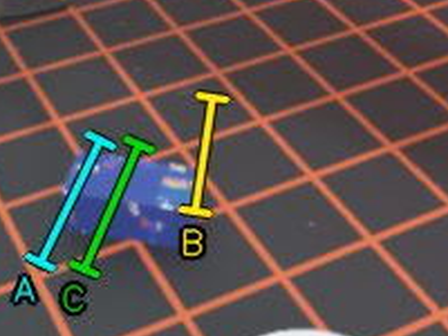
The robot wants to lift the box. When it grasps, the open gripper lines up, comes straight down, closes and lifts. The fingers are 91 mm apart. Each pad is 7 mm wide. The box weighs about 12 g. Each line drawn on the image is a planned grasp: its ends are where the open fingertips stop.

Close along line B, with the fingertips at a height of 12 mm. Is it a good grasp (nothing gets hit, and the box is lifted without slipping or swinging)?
No.
